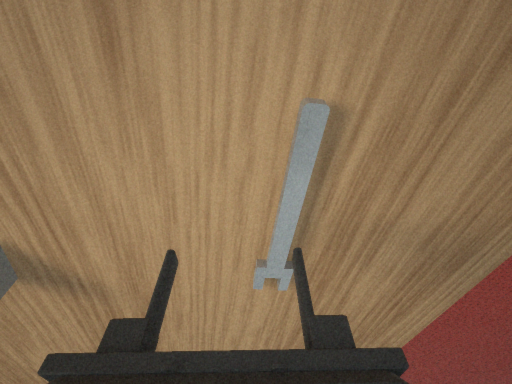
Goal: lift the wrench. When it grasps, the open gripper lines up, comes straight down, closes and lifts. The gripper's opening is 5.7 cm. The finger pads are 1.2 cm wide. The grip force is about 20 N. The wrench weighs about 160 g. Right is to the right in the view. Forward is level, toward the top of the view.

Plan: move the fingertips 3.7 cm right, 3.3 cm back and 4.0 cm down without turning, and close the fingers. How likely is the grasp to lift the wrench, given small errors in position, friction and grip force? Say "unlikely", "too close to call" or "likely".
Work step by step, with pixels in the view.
Open fingertips: (252, 240) and (333, 239)
Their height above the table: 1.2 cm
Way in: clear.
Between the pads: nothing. They close 0.4 cm short of it.
Answer: unlikely

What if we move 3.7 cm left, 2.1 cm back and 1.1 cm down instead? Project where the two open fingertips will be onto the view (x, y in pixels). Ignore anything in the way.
(123, 265) and (222, 264)

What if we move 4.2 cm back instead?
(190, 301) and (286, 300)
